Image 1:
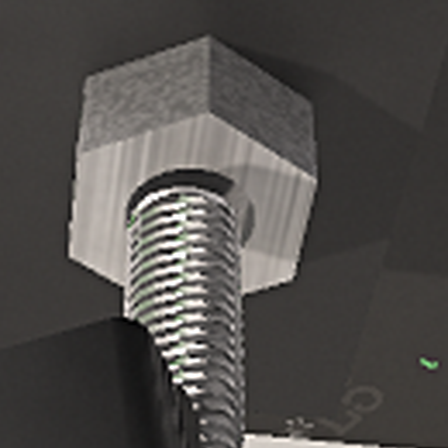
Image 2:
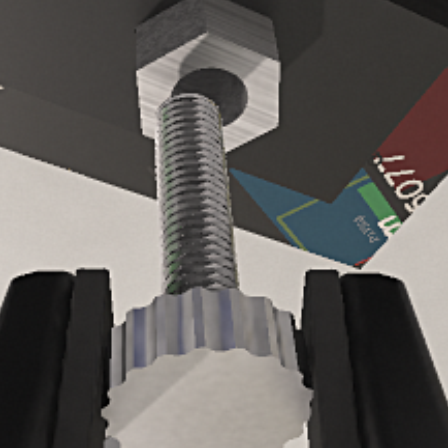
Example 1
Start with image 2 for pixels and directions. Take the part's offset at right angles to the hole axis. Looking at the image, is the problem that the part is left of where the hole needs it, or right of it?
It's left of it.
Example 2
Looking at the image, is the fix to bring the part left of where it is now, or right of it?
The fix is to bring it right.
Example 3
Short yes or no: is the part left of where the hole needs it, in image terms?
Yes
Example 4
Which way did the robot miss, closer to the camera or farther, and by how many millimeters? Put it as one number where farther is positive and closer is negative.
-1 mm
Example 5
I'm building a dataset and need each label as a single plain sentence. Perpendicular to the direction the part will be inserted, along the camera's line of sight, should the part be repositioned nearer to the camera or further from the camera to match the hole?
It should be repositioned further from the camera.
